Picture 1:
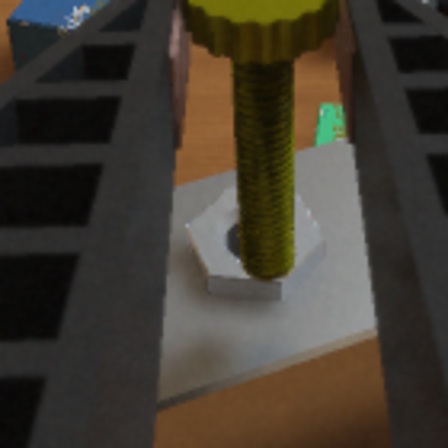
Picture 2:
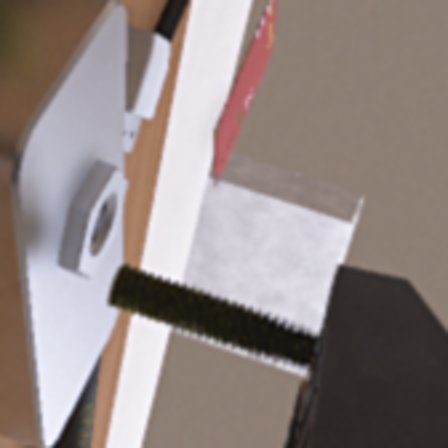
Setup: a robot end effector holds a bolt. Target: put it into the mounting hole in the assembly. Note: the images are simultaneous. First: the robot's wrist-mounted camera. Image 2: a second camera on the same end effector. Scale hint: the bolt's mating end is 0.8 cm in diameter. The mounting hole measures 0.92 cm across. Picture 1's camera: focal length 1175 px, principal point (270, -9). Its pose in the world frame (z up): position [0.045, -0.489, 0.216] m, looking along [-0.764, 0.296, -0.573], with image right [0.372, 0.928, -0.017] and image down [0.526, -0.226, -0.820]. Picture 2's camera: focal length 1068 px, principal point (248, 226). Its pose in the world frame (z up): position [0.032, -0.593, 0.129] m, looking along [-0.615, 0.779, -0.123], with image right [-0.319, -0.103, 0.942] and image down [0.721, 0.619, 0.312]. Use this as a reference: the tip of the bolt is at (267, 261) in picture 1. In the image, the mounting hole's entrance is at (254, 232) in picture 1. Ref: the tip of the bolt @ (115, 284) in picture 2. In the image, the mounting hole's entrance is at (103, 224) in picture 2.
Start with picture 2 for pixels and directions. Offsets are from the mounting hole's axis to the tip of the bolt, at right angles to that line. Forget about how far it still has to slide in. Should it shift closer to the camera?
No
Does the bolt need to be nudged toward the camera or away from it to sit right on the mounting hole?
Away from it
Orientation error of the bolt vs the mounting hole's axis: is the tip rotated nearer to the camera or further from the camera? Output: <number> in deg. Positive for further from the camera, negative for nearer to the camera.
0
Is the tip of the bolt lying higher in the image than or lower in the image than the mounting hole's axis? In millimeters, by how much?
Lower, 8.9 mm
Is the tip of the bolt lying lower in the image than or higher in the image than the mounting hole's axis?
Lower
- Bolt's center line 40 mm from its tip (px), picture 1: (261, 36)
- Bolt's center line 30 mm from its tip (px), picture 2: (288, 343)
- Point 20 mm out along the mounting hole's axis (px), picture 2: (211, 260)
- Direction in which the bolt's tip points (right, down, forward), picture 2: [-0.94, -0.31, 0.12]
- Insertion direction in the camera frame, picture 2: [-0.94, -0.31, 0.12]
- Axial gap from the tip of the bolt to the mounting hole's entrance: 7.7 mm
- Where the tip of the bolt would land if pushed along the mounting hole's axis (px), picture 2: (72, 269)
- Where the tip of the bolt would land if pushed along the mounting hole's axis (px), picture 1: (268, 297)
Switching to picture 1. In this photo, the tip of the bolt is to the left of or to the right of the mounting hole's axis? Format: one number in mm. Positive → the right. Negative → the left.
+1.8
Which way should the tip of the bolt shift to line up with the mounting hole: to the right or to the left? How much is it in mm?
Left, 1.8 mm
